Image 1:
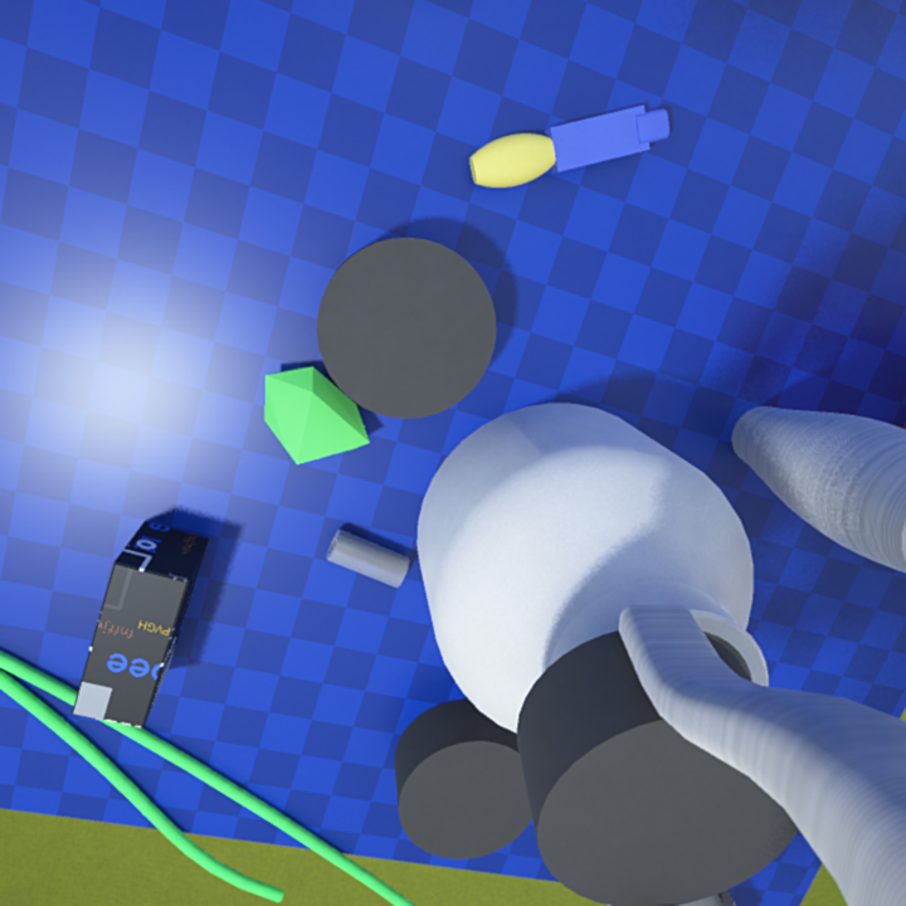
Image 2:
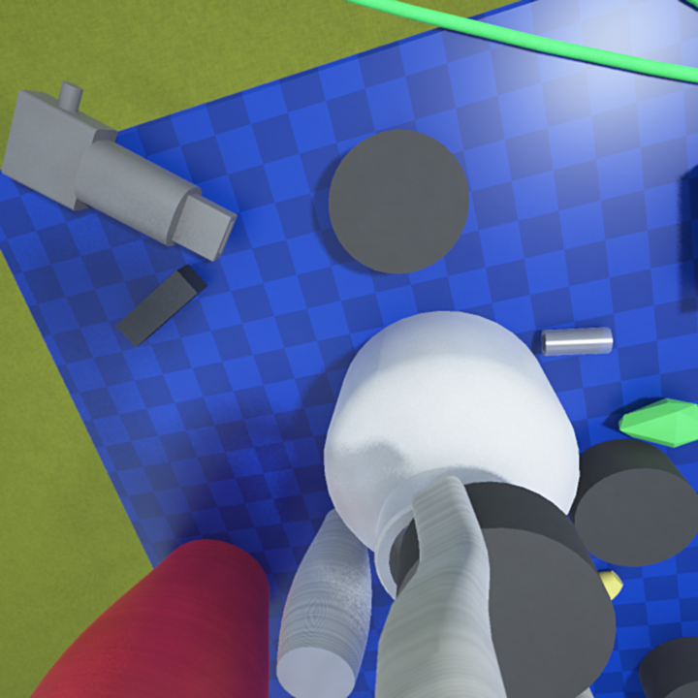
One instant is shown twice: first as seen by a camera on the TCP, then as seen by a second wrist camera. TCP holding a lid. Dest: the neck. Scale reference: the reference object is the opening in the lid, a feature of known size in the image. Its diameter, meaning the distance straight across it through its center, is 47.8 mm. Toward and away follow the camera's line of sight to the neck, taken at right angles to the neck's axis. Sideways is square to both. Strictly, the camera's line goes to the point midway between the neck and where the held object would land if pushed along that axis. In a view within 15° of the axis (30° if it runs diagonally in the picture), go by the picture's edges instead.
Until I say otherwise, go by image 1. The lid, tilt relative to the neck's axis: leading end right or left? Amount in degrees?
7° right
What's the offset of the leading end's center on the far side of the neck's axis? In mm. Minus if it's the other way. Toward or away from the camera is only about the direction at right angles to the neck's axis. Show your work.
Image 1: leading end at (634, 720), neck at (670, 707)
Image 2: leading end at (490, 565), neck at (455, 565)
Let g be the gap along the axis, d the offset away from image 1's camera, and s the offset to the right in image 1
s ≈ -8.0 mm
In image 1 it looks -1.8 mm out along the axis: 0.69 g + 0.72 d + 0.02 s = -1.8
In image 2 it looks 0.1 mm out along the axis: 0.68 g - 0.4 d + 0.62 s = 0.1
Solving: g = 3.9 mm, d = -6.0 mm
So: -6.0
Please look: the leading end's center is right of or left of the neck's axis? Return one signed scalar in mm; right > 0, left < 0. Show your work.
Leading end at (634, 720), neck at (670, 707)
Gap along the axis ≈ 3.9 mm
Pushed straight on, it lands at (627, 708)
Its miss has a component of 36.8 px left
Scale that way ≈ 4.58 px/mm
Offset = 36.8 / 4.58 = 8.0 mm
So: -8.0
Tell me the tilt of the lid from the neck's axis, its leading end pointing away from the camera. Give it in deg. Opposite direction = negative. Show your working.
If it were straight, the lid would be seen about 43° from end-on
It's seen about 49° from end-on
Its tail end leans 49 - 43 = 6° farther from the camera, so its leading end points closer to the camera
So: -6
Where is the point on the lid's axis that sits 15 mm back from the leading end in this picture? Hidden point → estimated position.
(658, 780)
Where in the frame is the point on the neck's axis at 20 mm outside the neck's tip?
(715, 773)
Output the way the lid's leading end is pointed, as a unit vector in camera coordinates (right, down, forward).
[-0.08, -0.41, 0.91]
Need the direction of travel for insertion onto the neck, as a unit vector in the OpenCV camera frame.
[-0.14, -0.28, 0.95]
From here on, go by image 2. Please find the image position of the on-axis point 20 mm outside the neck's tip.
(461, 622)
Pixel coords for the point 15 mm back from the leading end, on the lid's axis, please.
(497, 601)
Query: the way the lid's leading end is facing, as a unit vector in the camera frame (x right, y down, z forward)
[0.14, -0.21, 0.97]
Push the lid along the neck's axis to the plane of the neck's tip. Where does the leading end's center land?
(488, 555)
